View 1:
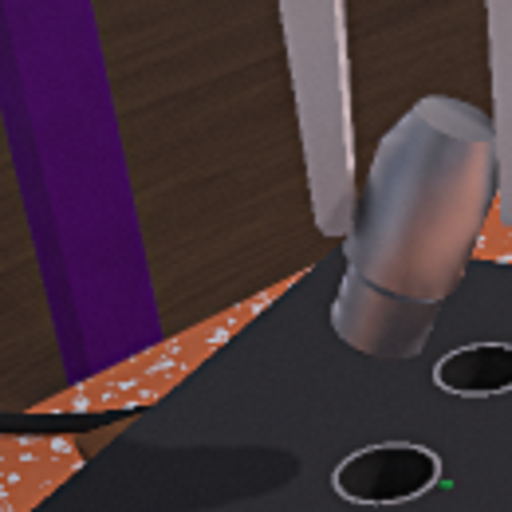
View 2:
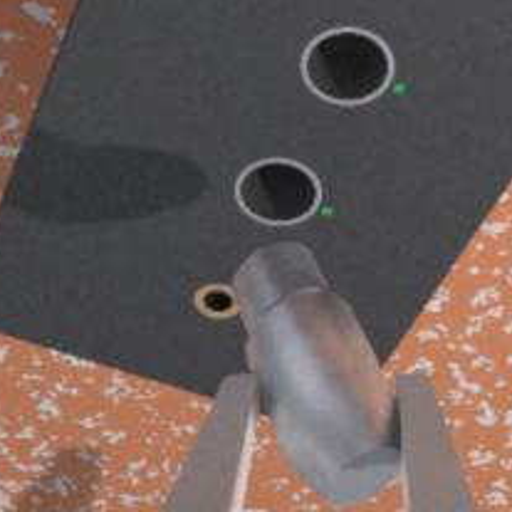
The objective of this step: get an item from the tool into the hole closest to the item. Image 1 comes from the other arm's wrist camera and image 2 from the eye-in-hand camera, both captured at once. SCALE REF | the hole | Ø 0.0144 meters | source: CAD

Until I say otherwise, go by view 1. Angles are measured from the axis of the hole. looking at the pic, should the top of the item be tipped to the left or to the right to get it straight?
left
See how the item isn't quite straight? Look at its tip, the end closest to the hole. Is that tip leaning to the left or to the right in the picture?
Left
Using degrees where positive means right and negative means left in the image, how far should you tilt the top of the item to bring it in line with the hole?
-24°
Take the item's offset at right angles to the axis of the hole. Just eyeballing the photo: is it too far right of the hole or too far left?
It's too far right.
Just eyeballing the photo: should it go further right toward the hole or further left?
It should go further left.
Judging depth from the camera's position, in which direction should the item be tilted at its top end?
Away from the camera's position
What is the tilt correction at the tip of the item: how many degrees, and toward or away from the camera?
8° toward the camera
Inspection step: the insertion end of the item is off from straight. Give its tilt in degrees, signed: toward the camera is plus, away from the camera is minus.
-8°
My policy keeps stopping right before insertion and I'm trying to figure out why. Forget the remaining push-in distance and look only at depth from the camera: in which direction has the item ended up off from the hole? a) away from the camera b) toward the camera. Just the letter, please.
a
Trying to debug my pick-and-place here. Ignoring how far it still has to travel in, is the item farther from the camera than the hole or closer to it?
Farther
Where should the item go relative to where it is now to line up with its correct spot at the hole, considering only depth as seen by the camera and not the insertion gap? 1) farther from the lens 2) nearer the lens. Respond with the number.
2
